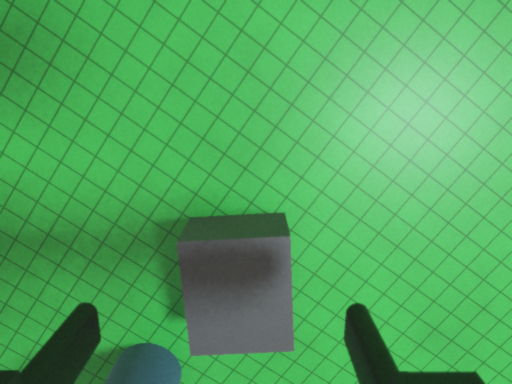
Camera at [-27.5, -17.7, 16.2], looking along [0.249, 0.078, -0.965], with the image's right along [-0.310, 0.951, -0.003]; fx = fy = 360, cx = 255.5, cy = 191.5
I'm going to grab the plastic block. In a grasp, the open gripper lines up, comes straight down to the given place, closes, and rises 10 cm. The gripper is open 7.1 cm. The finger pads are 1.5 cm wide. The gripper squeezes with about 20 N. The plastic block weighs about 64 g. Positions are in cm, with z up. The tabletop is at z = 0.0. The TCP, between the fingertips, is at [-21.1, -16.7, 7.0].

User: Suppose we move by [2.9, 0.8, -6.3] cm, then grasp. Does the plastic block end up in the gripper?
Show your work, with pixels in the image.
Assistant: Open fingertips: [159, 297] and [306, 298]
Their height above the table: 0.7 cm
Way in: clear.
The fingers overlap it by 2.3 cm from their tips.
Width at the pads: 4.4 cm
Once gripped, the pads press on it head-on.
Weight: about 64 g
Center of mass: [239, 281], 1.3 cm horizontally from the middle of where it's gripped
The pads can hold that.
Answer: Yes

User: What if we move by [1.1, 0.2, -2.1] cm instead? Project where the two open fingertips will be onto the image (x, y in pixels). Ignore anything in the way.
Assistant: [124, 312] and [323, 313]

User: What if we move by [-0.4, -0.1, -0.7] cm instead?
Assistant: [110, 295] and [339, 295]

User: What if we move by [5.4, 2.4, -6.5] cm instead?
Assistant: [178, 345] and [317, 345]

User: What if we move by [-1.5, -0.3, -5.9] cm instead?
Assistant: [156, 210] and [318, 210]
